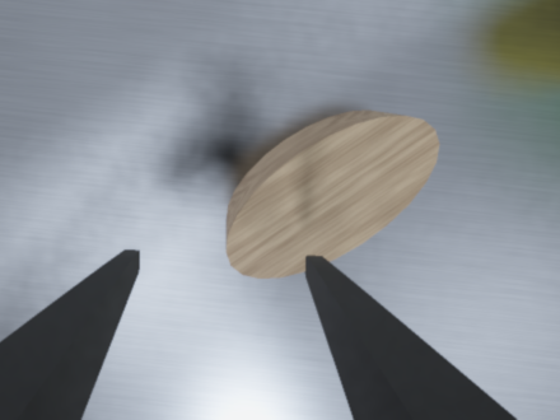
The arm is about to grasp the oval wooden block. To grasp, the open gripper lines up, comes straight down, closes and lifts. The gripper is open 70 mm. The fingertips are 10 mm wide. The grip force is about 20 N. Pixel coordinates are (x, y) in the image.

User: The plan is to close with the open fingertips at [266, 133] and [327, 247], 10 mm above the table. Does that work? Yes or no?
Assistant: Yes
